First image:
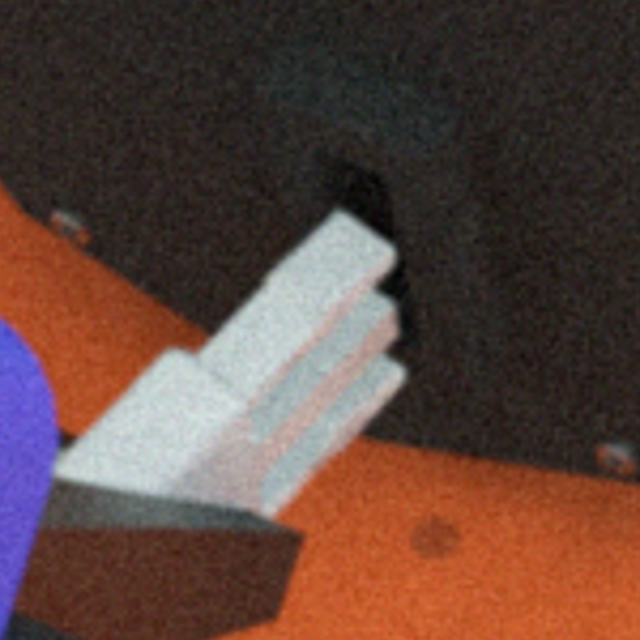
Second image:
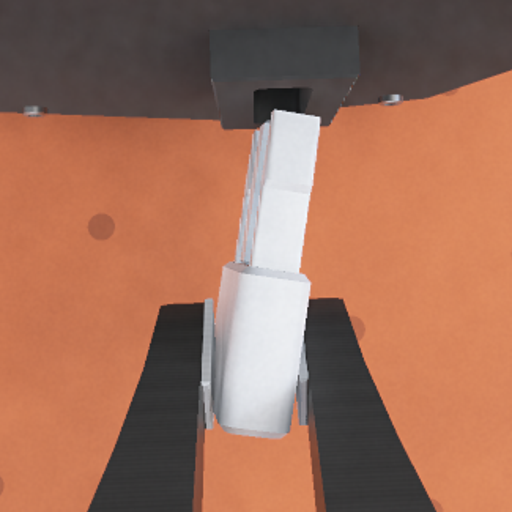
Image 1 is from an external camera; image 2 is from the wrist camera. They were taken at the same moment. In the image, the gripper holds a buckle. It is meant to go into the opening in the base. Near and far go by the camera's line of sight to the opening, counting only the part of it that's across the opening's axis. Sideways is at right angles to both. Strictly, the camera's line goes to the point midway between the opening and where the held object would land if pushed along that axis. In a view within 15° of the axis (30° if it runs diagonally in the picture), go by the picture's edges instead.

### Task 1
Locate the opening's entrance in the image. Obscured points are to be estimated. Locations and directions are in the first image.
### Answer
(369, 253)

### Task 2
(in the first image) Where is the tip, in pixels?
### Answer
(371, 298)

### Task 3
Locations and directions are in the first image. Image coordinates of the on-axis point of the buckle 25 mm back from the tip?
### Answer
(200, 475)

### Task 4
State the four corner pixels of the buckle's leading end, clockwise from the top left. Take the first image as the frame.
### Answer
(337, 209), (393, 249), (403, 382), (351, 344)

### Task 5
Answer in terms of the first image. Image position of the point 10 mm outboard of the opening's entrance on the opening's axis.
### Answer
(316, 331)

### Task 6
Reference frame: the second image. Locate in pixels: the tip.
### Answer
(284, 125)

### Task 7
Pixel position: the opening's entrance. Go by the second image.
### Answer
(280, 107)

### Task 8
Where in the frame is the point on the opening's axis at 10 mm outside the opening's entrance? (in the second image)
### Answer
(282, 176)

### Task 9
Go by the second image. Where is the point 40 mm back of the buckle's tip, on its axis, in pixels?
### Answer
(244, 396)

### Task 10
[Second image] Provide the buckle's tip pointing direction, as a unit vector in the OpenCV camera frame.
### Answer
[0.14, -0.98, 0.10]

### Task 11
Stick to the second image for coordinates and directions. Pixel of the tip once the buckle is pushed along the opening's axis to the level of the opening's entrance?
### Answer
(283, 112)

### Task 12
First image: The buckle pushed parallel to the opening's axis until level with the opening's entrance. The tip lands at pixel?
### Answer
(381, 283)

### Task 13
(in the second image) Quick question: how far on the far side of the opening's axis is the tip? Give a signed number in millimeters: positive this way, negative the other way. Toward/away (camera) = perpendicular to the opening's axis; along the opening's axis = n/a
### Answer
+4.2

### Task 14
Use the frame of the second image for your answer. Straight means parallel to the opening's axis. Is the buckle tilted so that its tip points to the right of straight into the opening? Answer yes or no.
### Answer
yes

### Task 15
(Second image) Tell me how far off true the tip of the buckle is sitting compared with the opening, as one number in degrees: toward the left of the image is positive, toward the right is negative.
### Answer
-10.4°

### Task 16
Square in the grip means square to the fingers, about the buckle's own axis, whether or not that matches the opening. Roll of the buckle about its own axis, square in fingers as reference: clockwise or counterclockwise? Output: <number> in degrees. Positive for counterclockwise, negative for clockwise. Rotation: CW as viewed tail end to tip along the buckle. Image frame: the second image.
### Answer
-6.7

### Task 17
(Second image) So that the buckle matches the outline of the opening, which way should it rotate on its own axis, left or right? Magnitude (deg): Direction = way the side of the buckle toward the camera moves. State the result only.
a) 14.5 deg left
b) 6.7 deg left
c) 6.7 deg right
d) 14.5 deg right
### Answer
b

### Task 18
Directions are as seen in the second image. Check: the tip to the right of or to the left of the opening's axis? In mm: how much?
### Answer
Right, 0.5 mm

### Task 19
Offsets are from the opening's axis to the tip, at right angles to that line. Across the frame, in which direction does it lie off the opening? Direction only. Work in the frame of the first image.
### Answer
right

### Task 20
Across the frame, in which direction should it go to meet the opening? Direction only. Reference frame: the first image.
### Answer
left
